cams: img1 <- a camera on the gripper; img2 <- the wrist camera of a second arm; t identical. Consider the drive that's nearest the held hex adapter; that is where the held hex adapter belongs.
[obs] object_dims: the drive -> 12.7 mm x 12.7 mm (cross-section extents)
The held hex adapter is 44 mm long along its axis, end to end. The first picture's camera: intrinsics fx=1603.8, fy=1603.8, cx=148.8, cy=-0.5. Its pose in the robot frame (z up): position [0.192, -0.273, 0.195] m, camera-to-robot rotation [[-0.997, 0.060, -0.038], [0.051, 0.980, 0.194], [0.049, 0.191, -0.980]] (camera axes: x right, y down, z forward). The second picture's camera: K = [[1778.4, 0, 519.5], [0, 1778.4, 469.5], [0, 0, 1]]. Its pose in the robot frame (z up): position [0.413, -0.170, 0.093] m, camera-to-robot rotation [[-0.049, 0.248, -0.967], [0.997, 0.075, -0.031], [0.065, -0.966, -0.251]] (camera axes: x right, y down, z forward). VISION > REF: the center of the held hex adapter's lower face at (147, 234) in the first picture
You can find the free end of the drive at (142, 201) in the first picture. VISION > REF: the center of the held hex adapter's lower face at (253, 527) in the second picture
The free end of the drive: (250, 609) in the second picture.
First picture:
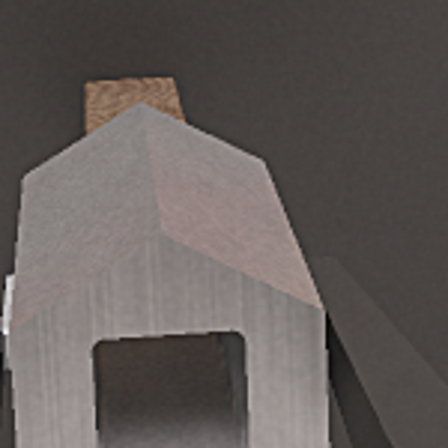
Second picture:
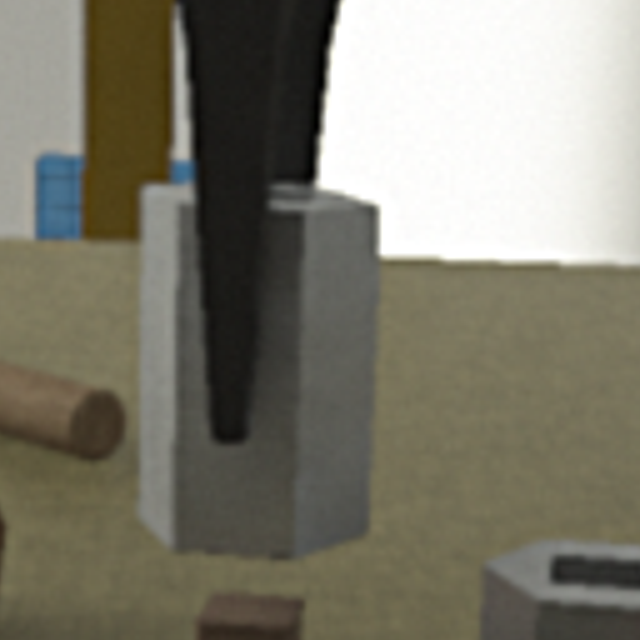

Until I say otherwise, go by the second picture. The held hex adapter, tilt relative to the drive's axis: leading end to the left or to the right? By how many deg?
0°
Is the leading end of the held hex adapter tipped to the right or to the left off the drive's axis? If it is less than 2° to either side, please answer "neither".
neither
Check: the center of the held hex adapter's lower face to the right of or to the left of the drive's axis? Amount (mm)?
0.0 mm
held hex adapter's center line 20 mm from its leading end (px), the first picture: (156, 300)
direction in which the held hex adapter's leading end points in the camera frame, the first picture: [-0.05, -0.19, 0.98]
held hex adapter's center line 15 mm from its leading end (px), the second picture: (256, 417)
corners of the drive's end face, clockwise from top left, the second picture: (214, 590), (305, 597), (289, 628), (193, 621)
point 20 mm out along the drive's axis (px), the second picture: (254, 466)
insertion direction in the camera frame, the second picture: [-0.06, 0.97, 0.25]
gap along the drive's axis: 11.6 mm
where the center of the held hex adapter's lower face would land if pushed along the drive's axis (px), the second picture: (250, 609)
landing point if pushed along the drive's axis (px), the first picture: (142, 201)
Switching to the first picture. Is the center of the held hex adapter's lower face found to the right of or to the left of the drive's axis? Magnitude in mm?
0.0 mm
